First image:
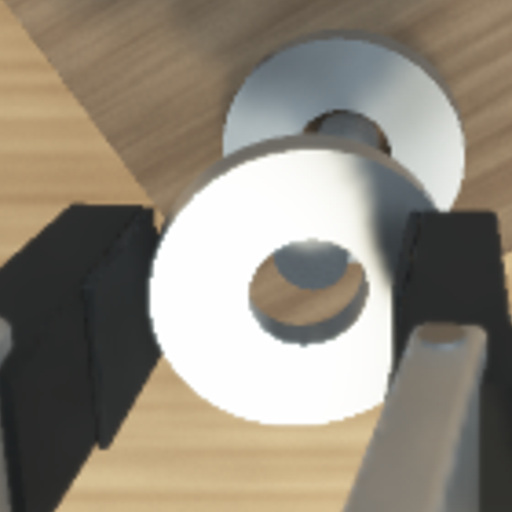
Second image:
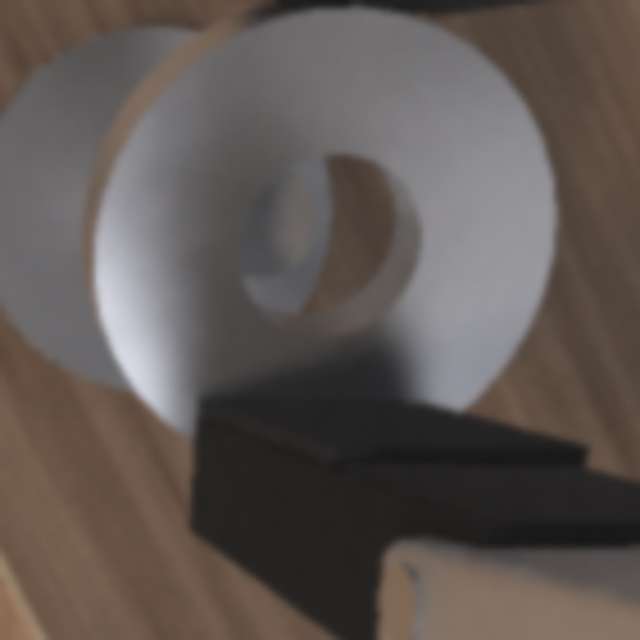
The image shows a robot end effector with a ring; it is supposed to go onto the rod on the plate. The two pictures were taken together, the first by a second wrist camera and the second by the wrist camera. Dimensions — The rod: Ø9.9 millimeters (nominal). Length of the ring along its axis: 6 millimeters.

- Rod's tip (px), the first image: (311, 256)
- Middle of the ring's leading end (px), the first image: (303, 272)
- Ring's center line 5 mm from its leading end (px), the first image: (308, 290)
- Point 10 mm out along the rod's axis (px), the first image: (299, 292)
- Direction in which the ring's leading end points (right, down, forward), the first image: [-0.22, -0.39, 0.89]
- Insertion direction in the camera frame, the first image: [0.03, -0.40, 0.91]
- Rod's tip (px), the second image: (261, 219)
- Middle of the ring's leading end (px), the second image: (309, 226)
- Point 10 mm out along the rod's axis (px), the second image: (299, 222)
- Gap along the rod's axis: 7.7 mm
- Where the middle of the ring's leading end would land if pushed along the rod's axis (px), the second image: (279, 223)
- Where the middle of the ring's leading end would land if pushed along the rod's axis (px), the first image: (312, 245)

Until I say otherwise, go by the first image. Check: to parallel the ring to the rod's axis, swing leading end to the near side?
Yes

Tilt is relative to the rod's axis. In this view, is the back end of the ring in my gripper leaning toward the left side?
No

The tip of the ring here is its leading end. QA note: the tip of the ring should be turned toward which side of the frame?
Right

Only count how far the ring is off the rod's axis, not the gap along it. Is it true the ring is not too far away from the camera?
Yes

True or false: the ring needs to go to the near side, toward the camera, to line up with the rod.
False
